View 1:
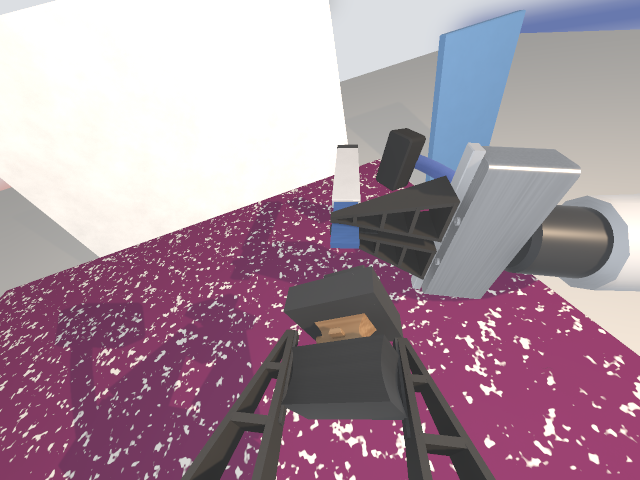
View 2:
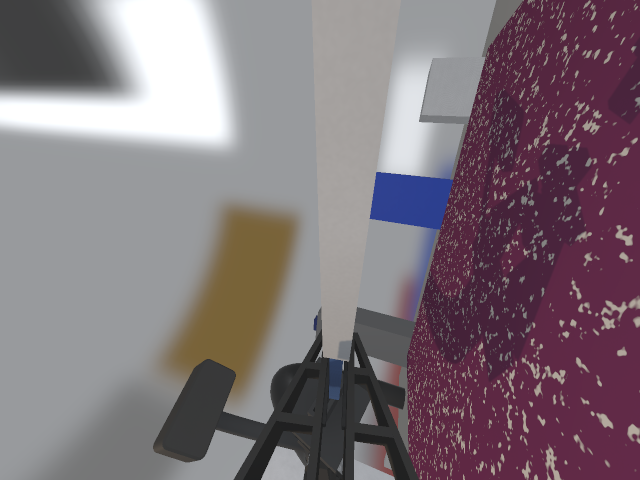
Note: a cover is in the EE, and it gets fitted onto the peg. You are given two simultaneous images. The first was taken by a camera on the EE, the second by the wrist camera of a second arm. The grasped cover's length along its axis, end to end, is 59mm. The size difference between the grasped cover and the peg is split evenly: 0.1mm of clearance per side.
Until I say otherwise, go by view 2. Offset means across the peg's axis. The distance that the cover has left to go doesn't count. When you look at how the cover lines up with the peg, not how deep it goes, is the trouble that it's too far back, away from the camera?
No

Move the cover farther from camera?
Yes

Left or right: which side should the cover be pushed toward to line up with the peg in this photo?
right

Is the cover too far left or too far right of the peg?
left
